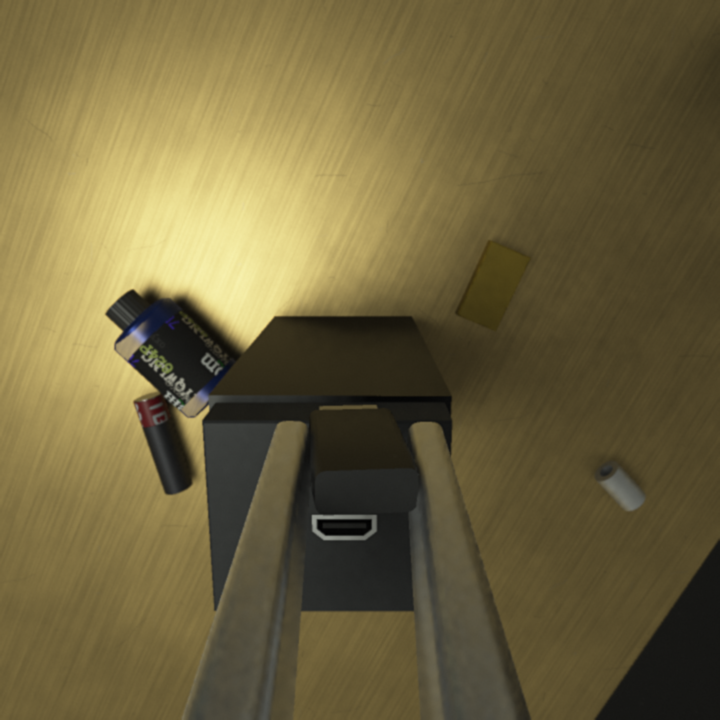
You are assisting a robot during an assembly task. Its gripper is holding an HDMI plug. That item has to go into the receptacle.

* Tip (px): [347, 414]
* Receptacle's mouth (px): [344, 527]
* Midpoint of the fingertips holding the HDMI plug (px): [358, 446]
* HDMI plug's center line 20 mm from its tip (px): [355, 444]
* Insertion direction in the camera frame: [0.00, -0.24, 0.97]
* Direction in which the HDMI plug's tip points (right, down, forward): [-0.10, -0.24, 0.97]
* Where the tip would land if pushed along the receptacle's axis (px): [347, 412]
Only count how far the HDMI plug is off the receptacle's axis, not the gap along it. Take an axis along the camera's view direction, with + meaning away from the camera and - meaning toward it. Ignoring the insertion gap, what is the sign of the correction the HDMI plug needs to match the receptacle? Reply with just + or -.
+
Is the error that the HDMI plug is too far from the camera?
No
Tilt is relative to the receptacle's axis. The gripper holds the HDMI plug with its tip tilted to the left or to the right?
The tip is tilted to the left.
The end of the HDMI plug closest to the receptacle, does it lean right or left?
It leans left.
